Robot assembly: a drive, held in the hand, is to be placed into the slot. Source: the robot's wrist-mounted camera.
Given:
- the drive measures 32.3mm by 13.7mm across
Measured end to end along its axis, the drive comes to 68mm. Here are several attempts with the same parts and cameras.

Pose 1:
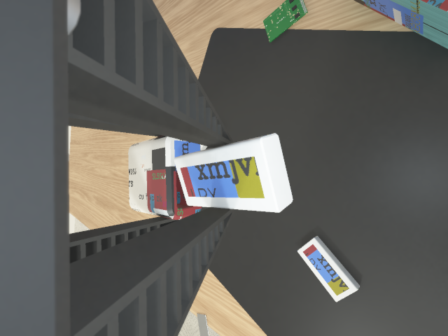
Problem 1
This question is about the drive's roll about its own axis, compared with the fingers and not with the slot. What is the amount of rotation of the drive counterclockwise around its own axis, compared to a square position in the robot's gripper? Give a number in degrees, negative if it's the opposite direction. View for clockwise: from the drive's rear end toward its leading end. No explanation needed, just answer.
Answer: +15.9
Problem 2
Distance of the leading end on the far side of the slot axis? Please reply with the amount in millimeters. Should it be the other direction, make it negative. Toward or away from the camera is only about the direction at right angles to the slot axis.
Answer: -3.1
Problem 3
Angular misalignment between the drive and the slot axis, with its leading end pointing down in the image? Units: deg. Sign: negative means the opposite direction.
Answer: +2.2
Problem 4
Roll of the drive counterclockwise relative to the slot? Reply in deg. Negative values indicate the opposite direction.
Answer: +15.8
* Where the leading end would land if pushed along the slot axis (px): [182, 179]

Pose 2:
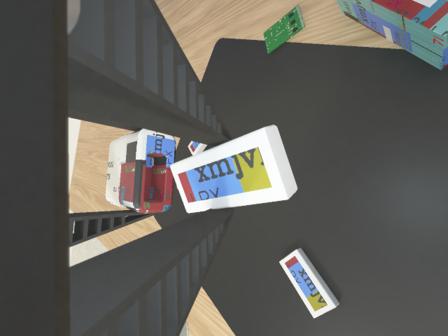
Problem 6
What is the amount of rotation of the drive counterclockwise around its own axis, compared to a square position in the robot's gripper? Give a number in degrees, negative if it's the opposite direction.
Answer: +15.2
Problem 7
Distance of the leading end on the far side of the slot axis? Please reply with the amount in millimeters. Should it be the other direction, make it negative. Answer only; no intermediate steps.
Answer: +8.7
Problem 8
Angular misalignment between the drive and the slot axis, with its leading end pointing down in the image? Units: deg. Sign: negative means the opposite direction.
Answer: +11.7
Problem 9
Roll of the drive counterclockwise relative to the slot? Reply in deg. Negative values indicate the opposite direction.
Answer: +20.6
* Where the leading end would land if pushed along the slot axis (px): [167, 185]

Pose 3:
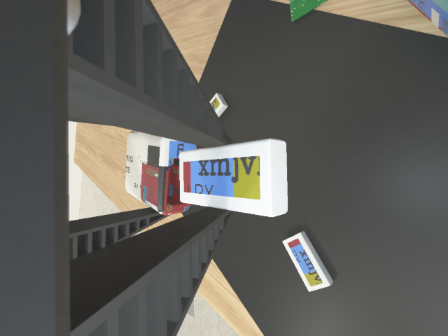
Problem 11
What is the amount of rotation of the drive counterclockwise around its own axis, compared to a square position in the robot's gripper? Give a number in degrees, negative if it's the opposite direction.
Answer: 0.0
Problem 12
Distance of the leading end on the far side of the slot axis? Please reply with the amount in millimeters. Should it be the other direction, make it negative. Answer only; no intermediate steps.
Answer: -4.1
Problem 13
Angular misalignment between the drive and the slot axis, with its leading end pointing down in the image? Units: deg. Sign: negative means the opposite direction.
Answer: +9.7
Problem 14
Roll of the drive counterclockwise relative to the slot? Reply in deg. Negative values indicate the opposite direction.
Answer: -0.8
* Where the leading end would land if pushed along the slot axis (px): [176, 172]

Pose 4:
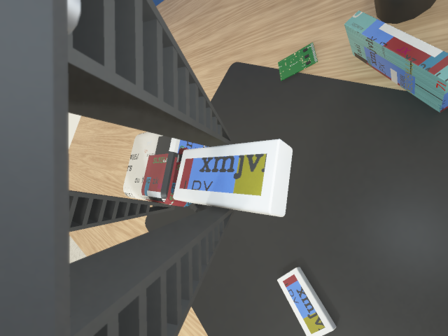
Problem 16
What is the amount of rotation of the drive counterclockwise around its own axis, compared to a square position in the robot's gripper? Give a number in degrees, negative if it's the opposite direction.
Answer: -15.6
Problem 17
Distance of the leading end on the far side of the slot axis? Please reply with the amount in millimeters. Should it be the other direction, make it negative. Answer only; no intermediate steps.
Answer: -8.0
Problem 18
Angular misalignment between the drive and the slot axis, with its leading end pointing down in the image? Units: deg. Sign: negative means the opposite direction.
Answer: 0.0
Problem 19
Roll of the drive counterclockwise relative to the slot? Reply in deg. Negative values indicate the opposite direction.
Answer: -1.8
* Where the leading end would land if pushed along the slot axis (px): [174, 175]

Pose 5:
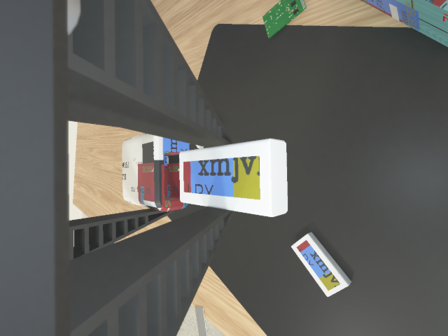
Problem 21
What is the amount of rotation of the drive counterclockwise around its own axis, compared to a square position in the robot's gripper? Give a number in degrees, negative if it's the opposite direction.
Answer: 0.0
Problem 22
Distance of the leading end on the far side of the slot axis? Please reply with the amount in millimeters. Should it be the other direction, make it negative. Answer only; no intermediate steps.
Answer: 0.0
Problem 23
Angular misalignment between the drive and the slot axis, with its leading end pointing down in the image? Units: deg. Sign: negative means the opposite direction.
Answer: 0.0
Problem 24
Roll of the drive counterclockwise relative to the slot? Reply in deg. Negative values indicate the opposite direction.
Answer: 0.0
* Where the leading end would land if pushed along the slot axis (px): [174, 176]

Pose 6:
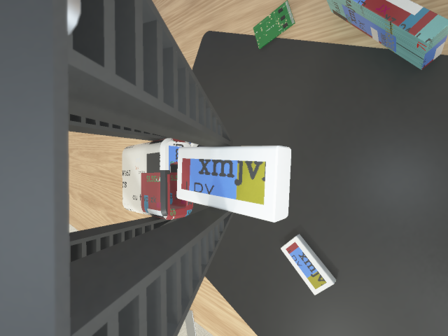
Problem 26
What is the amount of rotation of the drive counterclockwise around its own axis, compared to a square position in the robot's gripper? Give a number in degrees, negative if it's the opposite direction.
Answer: 0.0
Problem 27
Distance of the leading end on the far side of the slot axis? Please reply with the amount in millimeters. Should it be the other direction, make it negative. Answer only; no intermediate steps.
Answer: -9.8
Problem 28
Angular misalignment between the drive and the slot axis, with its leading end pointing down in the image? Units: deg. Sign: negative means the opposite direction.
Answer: -4.5
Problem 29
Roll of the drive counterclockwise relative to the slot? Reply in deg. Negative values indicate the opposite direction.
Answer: +0.3
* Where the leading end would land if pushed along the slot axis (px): [167, 173]

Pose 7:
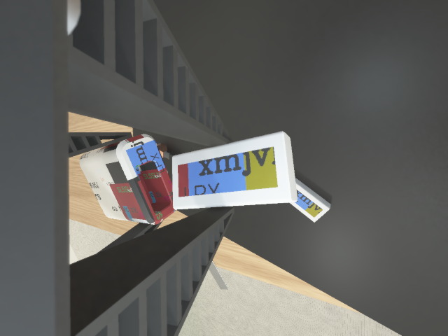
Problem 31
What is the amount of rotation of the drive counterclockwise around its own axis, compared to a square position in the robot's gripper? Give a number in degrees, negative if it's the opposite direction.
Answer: -6.8
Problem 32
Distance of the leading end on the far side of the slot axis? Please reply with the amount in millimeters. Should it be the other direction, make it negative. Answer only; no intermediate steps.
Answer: +3.5
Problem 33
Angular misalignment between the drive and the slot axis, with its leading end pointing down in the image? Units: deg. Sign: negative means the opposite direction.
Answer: +3.7
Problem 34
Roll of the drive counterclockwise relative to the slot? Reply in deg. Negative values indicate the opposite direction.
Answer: -28.8
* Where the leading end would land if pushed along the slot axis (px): [159, 183]

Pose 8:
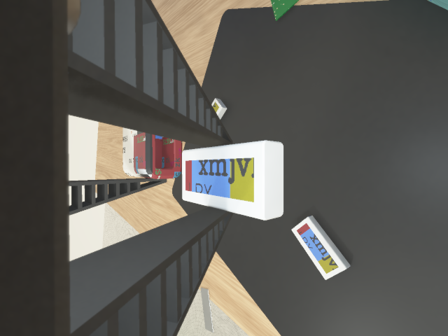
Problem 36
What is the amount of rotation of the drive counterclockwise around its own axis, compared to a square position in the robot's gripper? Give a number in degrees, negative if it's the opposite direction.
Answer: -0.1
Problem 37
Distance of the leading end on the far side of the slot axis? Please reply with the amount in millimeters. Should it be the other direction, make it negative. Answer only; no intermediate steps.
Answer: +3.8
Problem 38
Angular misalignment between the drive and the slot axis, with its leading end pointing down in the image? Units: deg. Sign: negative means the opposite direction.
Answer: 0.0
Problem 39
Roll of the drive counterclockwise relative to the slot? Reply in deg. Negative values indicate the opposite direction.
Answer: 0.0
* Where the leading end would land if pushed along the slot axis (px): [171, 173]
